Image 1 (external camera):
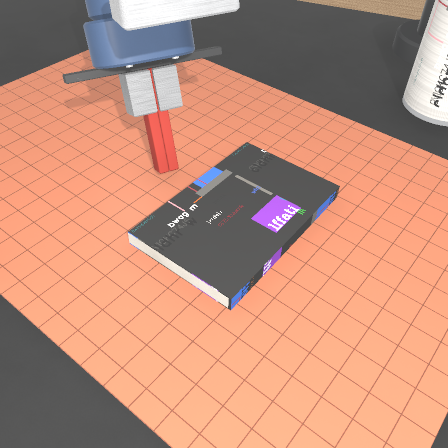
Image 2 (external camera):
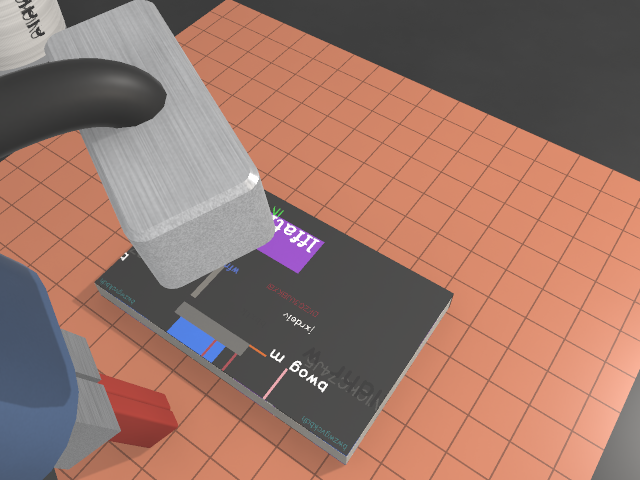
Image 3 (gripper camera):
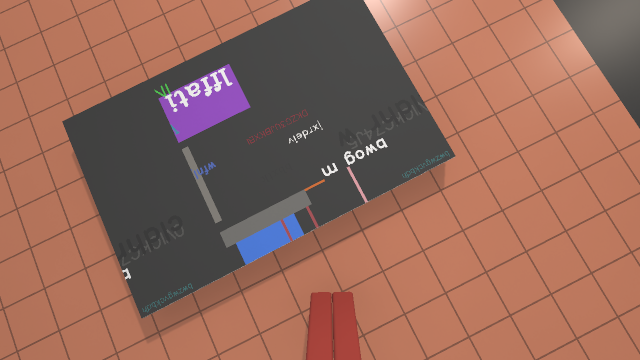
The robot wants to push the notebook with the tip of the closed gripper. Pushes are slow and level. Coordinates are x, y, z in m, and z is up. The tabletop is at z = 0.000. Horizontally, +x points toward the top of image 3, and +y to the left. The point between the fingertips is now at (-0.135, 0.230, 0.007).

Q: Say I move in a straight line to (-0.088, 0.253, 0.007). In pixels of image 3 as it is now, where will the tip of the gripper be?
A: (276, 189)

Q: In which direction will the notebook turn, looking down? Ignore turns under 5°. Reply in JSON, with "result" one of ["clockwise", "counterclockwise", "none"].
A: {"result": "none"}
